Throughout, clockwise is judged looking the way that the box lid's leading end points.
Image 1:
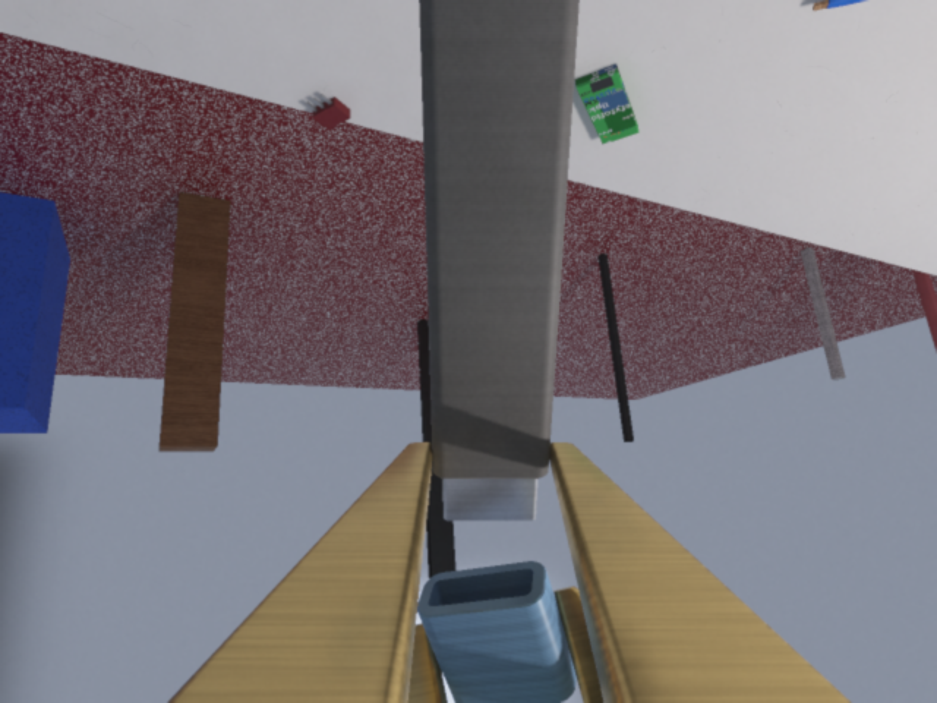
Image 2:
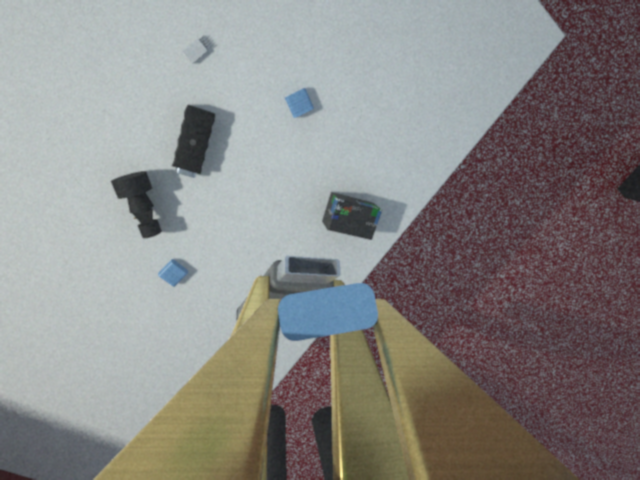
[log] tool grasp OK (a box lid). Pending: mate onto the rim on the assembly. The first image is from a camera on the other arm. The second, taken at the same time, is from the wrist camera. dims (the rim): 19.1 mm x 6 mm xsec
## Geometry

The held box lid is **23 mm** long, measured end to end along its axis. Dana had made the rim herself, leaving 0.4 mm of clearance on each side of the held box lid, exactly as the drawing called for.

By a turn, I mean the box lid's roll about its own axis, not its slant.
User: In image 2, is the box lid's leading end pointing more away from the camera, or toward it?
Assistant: Away

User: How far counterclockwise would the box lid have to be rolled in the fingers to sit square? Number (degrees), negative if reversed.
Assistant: -10

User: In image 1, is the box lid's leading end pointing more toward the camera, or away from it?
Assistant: Toward
